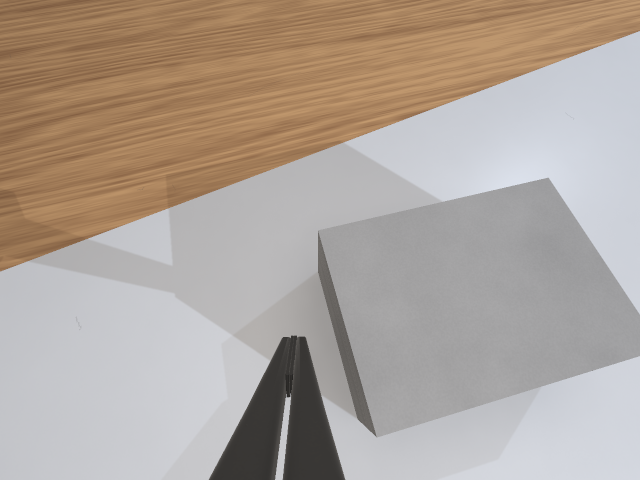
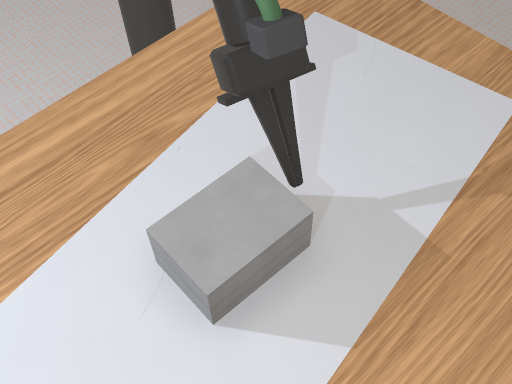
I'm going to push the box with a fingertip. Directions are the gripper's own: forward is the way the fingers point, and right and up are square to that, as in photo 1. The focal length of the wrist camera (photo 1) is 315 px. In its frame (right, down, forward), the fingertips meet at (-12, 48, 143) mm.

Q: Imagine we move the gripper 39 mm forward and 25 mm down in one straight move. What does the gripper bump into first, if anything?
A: The table

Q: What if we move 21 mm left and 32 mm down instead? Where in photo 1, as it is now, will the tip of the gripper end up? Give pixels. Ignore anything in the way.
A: (251, 411)

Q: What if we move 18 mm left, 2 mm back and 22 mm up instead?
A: (250, 302)
